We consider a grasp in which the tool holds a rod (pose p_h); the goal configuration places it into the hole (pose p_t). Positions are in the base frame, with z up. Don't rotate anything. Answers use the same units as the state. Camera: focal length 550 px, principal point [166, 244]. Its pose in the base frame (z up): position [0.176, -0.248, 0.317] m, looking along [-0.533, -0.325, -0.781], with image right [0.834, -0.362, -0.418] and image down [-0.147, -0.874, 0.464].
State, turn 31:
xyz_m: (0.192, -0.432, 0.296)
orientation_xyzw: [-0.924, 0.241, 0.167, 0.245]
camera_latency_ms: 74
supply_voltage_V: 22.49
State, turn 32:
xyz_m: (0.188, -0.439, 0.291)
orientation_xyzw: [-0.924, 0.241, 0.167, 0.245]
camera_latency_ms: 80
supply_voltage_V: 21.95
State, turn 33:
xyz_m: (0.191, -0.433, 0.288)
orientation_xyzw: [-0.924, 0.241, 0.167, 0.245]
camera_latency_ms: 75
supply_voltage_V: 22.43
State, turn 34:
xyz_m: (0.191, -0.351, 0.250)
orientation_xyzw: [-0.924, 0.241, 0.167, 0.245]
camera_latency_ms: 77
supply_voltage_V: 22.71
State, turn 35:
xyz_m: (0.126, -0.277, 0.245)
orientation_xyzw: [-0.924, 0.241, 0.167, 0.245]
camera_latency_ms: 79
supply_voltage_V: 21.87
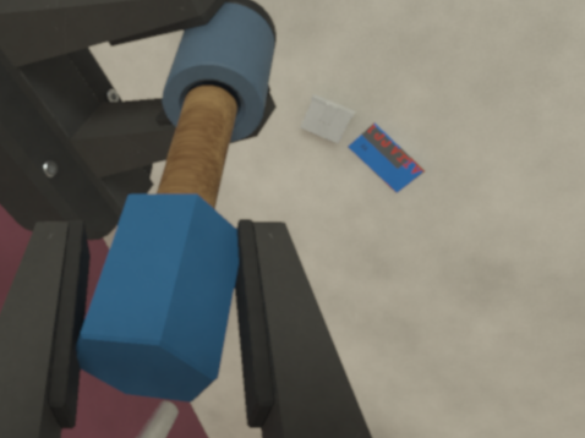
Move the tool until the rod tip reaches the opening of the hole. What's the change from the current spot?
(0.000, 0.000, -0.001)

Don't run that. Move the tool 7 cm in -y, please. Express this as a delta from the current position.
(0.000, -0.070, 0.000)

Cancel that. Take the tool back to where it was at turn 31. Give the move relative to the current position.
(0.066, -0.155, 0.051)
